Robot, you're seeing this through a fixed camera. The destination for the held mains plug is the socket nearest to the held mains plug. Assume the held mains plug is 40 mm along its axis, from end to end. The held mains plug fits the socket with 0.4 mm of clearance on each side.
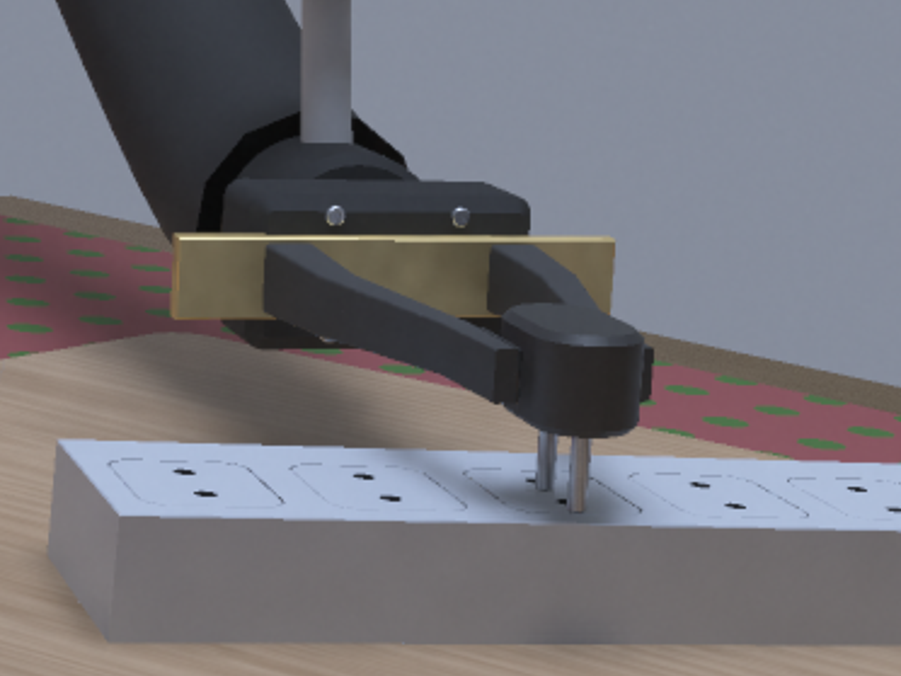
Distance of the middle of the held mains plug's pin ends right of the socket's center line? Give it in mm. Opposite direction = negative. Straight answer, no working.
+2.2

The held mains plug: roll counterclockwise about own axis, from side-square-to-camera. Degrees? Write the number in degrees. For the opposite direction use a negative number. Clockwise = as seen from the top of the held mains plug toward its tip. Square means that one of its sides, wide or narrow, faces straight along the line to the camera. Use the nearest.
+23

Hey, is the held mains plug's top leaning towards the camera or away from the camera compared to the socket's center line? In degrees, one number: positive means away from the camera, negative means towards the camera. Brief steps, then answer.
If it were straight, the held mains plug would be seen about 77° from end-on
It's seen about 76° from end-on
Its top leans 77 - 76 = 1° towards the camera, so its tip points away from the camera
So: -1

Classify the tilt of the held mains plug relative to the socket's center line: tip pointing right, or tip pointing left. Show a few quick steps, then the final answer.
Tip at (560, 500)
30 mm back along its center line: (569, 366)
If it were straight, that would be at (576, 366)
The difference has a component of 6.4 px left
At about 4.62 px/mm, that's 6.4 / 4.62 = 1.4 mm
Its top leans asin(1.4 / 30) = 3° that way, so its tip points right
So: right
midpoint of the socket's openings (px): (551, 491)
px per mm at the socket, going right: 4.5
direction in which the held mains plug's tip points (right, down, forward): [-0.06, 0.98, 0.18]
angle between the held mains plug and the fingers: 90°
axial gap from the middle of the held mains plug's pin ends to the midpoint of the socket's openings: 1.3 mm
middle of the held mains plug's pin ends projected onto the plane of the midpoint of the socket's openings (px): (559, 506)
